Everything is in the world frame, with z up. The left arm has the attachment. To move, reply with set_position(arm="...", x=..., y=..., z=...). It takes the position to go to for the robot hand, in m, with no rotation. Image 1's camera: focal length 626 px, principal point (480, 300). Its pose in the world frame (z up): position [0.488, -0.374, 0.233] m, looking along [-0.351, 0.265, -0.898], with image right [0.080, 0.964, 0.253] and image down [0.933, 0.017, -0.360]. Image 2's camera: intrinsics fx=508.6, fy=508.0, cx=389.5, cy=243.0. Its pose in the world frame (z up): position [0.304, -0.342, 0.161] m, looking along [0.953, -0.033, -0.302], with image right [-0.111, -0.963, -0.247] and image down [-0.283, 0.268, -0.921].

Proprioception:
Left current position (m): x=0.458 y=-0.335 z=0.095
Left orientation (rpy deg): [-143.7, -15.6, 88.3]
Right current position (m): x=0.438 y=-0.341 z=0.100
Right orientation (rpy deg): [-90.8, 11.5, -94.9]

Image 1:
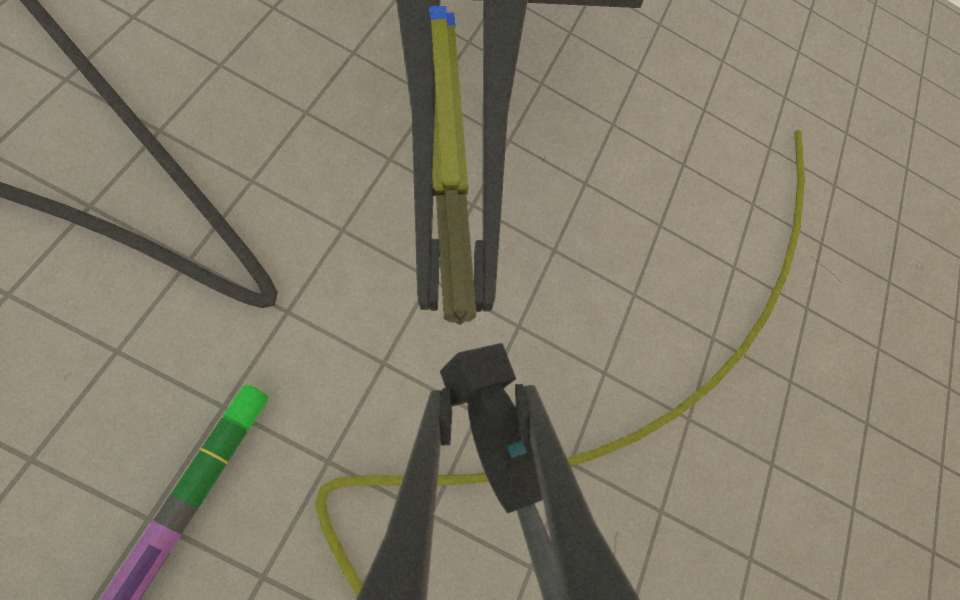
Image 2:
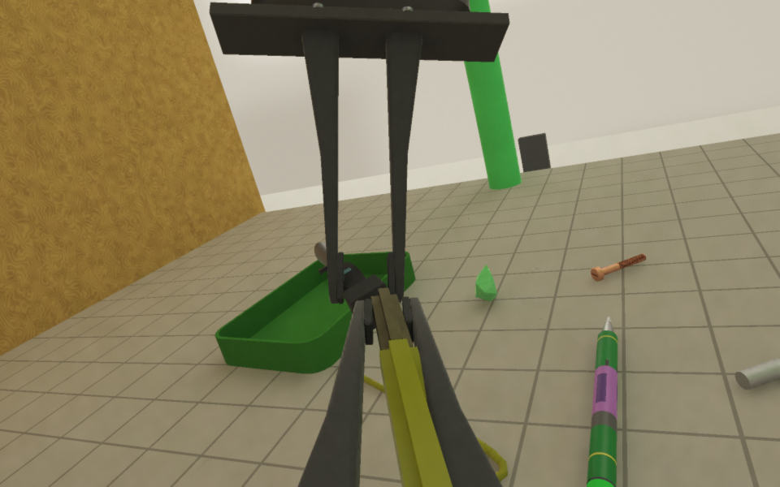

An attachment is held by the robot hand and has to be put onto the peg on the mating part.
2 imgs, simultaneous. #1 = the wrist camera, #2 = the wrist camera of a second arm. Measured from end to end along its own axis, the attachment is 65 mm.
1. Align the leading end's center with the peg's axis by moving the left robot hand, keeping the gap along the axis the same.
set_position(arm="left", x=0.458, y=-0.338, z=0.101)
